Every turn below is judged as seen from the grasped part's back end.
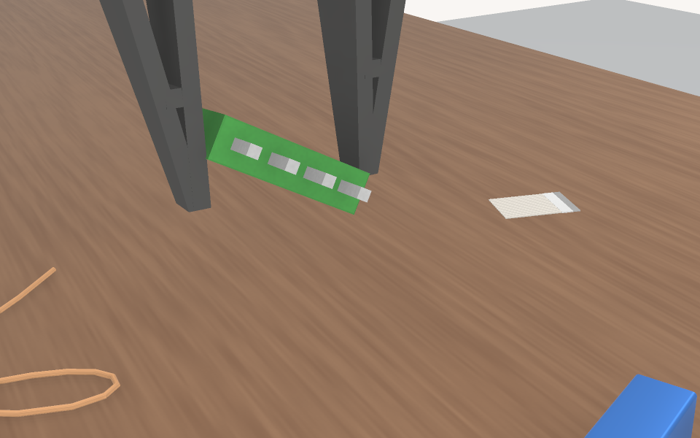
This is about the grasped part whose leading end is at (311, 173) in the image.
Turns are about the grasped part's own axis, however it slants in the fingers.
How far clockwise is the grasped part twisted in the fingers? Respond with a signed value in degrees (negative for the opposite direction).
-30
